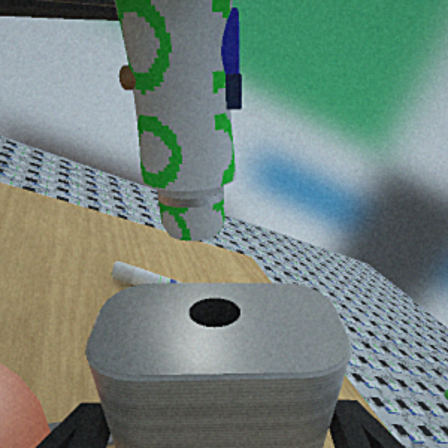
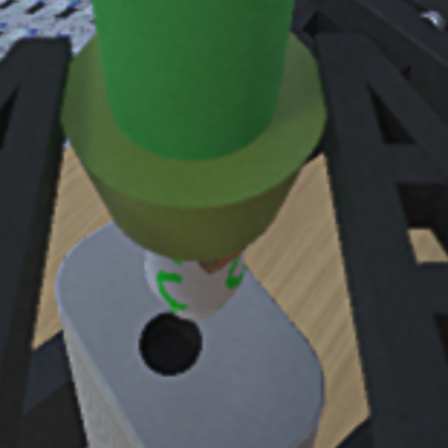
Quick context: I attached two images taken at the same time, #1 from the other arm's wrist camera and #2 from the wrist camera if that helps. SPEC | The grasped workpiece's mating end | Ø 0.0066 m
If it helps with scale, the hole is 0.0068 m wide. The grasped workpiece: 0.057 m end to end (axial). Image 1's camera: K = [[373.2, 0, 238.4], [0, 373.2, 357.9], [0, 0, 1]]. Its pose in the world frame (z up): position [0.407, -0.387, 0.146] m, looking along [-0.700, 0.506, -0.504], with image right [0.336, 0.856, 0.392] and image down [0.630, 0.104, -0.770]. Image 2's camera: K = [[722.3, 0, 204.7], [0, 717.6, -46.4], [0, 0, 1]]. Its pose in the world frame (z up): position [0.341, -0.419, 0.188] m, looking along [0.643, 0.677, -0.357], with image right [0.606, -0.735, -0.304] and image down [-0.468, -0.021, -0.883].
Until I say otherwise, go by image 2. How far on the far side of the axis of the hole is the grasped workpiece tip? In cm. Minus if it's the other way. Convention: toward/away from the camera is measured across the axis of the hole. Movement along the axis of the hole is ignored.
-0.07

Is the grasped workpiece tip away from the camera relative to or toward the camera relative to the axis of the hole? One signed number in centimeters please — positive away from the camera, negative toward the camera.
-0.07

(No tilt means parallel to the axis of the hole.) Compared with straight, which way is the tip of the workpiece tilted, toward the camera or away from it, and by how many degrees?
Away from the camera, 3°

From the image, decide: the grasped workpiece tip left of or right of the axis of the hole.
right

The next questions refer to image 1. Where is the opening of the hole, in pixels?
[214, 311]

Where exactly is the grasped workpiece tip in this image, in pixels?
[194, 230]

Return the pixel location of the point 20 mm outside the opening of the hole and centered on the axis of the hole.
[211, 136]

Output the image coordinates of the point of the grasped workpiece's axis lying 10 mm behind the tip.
[184, 119]

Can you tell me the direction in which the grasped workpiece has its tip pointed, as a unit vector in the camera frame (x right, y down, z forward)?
[0.01, 0.77, 0.64]

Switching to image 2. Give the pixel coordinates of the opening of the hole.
[170, 342]

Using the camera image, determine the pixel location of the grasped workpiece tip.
[195, 290]

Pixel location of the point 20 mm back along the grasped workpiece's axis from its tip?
[194, 168]

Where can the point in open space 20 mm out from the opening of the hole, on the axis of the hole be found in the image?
[165, 235]

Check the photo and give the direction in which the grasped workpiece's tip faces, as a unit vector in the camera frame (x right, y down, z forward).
[0.00, 0.78, 0.63]

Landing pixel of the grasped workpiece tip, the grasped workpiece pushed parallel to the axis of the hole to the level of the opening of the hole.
[195, 348]

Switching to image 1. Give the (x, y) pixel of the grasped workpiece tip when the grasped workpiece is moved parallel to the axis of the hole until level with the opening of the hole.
[198, 320]
